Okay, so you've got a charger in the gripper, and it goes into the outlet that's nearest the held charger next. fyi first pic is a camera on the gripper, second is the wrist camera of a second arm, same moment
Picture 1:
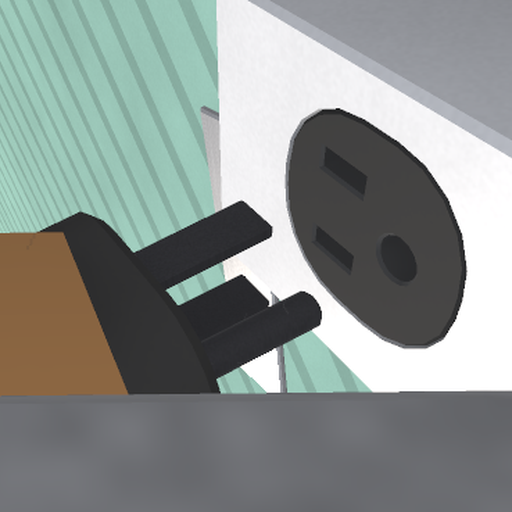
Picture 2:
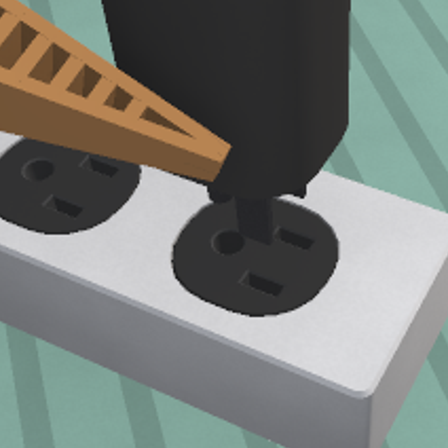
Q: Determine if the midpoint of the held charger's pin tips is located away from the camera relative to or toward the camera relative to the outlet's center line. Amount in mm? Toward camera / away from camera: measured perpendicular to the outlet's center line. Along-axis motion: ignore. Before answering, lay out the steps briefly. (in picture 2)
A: Picture 2: leading end at x=248, y=206, outlet at x=254, y=251
Picture 1: leading end at x=282, y=278, outlet at x=363, y=233
Let g be the gap along the axis, d the offset away from picture 2's camera, and s the offset to the right in picture 2
s ≈ -0.3 mm
In picture 2 it looks 8.3 mm out along the axis: 0.66 g + 0.75 d = 8.3
In picture 1 it looks 0.5 mm across the axis (down is positive): 0.95 d - 0.32 s = 0.5
Solving: g = 12.1 mm, d = 0.4 mm
Answer: Away, 0.4 mm

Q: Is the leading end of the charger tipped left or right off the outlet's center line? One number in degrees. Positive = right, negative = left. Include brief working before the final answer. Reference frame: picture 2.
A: Leading end at x=248, y=206
30 mm back along its center line: x=236, y=75
If it were straight, that would be at x=236, y=75
The difference has a component of 0.1 px left
At about 6.33 px/mm, that's 0.1 / 6.33 = 0.0 mm
Its tail end leans asin(0.0 / 30) = 0° that way
Answer: 0

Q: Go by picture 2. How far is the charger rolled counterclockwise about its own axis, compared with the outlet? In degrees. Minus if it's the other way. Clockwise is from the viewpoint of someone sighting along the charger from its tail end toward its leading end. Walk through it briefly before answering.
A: Across its leading end, its midline runs from x=210, y=192 to x=288, y=220
Matched to the outlet, that would run from x=210, y=192 to x=288, y=220
So it's rolled about 0°
Answer: 0

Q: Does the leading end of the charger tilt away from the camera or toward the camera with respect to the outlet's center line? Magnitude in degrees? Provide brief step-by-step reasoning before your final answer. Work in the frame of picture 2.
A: If it were straight, the charger would be seen about 44° from end-on
It's seen about 44° from end-on
Its tail end leans 44 - 44 = 0°
Answer: 0 degrees
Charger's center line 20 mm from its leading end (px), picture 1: x=140, y=350
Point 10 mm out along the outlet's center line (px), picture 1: x=295, y=267
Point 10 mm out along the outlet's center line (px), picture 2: x=251, y=215
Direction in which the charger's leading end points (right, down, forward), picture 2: [0.01, 0.63, 0.78]
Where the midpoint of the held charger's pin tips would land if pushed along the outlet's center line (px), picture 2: x=253, y=249
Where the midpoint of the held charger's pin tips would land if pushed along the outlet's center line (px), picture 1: x=365, y=236

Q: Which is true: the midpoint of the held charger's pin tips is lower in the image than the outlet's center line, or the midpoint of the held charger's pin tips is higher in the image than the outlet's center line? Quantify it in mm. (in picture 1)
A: Lower, 0.5 mm
